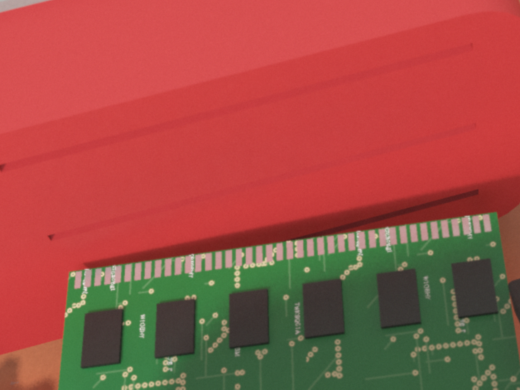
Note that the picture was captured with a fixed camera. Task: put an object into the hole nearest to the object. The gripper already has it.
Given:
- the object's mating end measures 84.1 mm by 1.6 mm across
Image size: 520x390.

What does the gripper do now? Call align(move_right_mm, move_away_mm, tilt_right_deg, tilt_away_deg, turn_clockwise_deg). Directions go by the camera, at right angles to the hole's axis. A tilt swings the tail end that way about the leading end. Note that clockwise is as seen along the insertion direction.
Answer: align(-0.3, -7.0, 10, -1, 3)

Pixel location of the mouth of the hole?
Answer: x=265, y=181

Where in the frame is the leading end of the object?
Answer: x=280, y=243

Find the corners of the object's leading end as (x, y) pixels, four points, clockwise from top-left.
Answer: x=78, y=269, x=486, y=212, x=486, y=216, x=81, y=273

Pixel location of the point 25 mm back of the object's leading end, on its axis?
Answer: x=284, y=367

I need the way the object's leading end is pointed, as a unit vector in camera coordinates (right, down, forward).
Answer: [-0.08, -0.81, 0.58]

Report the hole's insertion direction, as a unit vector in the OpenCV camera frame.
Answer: [-0.24, -0.78, 0.58]

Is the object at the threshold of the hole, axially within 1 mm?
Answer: no

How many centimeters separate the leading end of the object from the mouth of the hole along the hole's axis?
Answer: 1.01 cm

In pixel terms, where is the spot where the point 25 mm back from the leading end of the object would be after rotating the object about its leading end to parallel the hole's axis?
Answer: x=306, y=362

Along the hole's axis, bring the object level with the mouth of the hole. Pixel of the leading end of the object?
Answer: x=270, y=199
